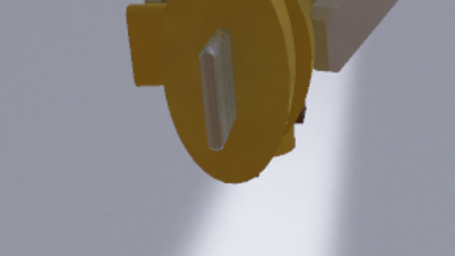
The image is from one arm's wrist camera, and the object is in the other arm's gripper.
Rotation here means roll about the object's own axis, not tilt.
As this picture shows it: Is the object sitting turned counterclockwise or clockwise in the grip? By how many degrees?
counterclockwise, 6.2°

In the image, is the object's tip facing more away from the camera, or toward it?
toward

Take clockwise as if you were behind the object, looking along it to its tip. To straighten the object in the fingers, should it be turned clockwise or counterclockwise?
counterclockwise

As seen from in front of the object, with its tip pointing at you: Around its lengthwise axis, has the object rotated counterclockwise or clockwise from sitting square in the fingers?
counterclockwise

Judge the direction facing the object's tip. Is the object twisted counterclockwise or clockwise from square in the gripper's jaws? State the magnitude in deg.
counterclockwise, 6.2°
